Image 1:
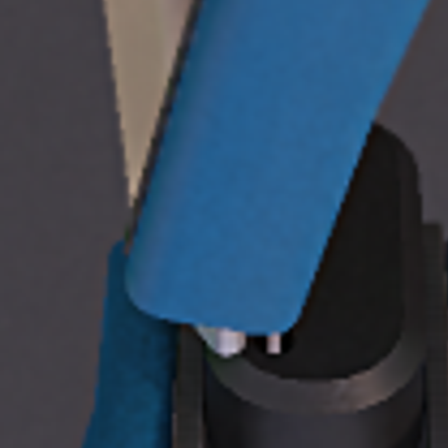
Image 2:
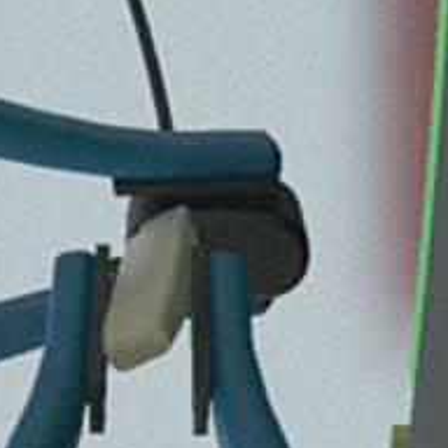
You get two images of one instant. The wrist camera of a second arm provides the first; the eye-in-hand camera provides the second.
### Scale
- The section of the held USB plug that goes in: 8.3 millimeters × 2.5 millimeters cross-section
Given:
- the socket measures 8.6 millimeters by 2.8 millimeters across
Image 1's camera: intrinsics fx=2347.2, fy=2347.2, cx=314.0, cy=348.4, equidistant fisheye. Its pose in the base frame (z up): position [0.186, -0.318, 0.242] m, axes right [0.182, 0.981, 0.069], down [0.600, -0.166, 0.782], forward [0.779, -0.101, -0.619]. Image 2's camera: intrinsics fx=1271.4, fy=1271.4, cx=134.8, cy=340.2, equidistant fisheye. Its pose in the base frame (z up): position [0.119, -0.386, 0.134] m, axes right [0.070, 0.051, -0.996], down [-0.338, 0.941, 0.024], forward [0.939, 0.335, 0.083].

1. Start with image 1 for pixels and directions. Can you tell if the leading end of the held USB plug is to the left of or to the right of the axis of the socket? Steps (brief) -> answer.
Tip at [205, 310], socket at [275, 307]
Gap along the axis ≈ 1.7 mm
Pushed straight in, it lands at [206, 328]
Its miss has a component of 69.6 px to the left
Scale that way ≈ 15.12 px/mm
Offset = 69.6 / 15.12 = 4.6 mm
Answer: left

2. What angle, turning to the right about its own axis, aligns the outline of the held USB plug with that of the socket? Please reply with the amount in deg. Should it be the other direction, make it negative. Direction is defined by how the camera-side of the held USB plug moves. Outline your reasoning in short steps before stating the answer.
Across its tip, its midline runs from [188, 319] to [221, 302]
Matched to the socket, that would run from [186, 311] to [224, 310]
So it's rolled about 31° to the right
Answer: -31

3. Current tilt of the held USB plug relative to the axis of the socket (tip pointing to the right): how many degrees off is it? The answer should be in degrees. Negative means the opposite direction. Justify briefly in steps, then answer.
Tip at [205, 310]
20 mm back along its center line: [184, 107]
If it were straight, that would be at [193, 86]
The difference has a component of 9.8 px to the left
At about 16.96 px/mm, that's 9.8 / 16.96 = 0.6 mm
Its rear end leans asin(0.6 / 20) = 2° that way, so its tip points to the right
Answer: 2

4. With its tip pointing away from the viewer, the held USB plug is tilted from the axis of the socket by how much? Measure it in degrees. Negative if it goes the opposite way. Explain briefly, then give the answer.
Tip at [205, 310]
20 mm back along its center line: [184, 107]
If it were straight, that would be at [193, 86]
The difference has a component of 20.1 px toward the viewer
At about 11.55 px/mm, that's 20.1 / 11.55 = 1.7 mm
Its rear end leans asin(1.7 / 20) = 5° that way, so its tip points away from the viewer
Answer: 5

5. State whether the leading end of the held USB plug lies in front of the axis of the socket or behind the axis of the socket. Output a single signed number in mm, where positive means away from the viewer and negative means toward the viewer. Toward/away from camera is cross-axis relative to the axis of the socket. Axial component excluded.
-1.6

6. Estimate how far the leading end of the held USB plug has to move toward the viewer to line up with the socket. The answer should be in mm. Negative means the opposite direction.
-1.6

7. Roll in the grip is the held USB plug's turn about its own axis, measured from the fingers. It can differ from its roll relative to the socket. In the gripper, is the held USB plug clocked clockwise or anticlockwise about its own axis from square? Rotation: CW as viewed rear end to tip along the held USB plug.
anticlockwise
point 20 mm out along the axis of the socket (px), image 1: [271, 86]
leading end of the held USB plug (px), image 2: [165, 222]
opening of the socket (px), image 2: [176, 244]
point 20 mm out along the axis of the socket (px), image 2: [178, 308]
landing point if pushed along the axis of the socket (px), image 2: [165, 217]

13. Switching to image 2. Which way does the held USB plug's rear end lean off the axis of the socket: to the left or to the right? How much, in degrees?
5° left

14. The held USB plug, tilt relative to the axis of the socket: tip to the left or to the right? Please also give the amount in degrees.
5° right
